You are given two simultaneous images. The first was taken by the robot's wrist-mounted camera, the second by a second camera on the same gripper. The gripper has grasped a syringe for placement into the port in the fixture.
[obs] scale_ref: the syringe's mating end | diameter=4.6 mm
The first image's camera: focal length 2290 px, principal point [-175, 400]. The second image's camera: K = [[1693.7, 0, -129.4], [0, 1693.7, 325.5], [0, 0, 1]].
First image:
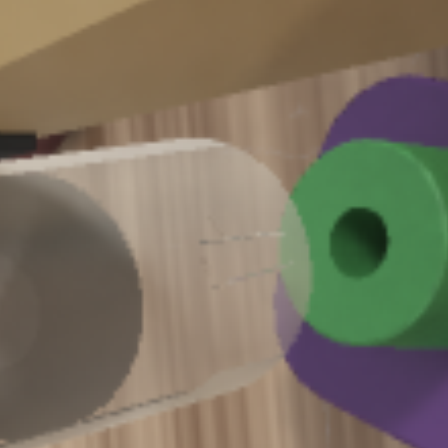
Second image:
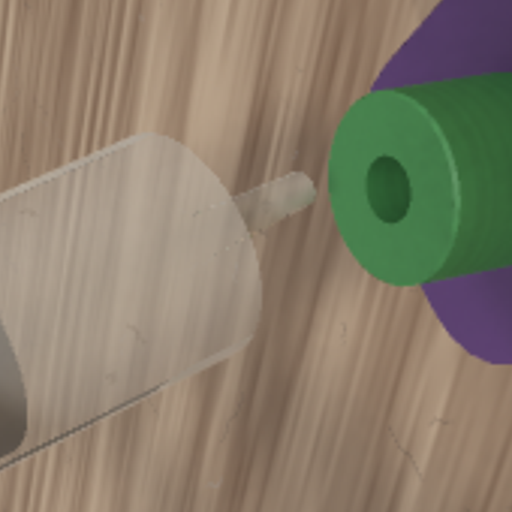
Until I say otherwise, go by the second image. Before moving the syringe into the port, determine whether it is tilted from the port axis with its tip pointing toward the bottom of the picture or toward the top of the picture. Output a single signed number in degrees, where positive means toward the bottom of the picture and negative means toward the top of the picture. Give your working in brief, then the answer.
Tip at [303, 187]
30 mm back along its center line: [63, 301]
If it were straight, that would be at [42, 233]
The difference has a component of 70.1 px toward the bottom of the picture
At about 10.5 px/mm, that's 70.1 / 10.5 = 6.7 mm
Its tail end leans asin(6.7 / 30) = 13° that way, so its tip points toward the top of the picture
Answer: -13
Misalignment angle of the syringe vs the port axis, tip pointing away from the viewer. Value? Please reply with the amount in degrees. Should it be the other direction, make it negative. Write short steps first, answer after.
If it were straight, the syringe would be seen about 54° from end-on
It's seen about 54° from end-on
Its tail end leans 54 - 54 = 0°
Answer: 0
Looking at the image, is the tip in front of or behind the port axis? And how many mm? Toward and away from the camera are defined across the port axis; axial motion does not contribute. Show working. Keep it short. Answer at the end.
The second image: tip at [303, 187], port at [387, 189]
The first image: tip at [279, 249], port at [358, 242]
Let g be the gap along the axis, d the offset away from the second image's camera, and s the offset downward in the second image
s ≈ -1.7 mm
In the second image it looks 8.1 mm out along the axis: 0.79 g + 0.62 d = 8.1
In the first image it looks 1.3 mm across the axis (down is positive): 0.74 d + 0.67 s = 1.3
Solving: g = 7.7 mm, d = 3.3 mm
Answer: behind, 3.3 mm
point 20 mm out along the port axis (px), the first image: [225, 232]
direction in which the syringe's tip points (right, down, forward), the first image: [0.64, -0.15, 0.76]
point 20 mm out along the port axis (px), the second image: [221, 219]
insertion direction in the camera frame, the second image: [0.92, -0.17, 0.35]
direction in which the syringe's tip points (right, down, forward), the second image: [0.85, -0.39, 0.35]
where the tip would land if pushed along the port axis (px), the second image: [365, 176]
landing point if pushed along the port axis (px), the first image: [328, 253]
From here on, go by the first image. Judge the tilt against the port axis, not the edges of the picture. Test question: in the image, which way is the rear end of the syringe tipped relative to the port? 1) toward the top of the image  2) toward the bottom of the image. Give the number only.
2
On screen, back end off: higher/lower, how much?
Lower, 8°
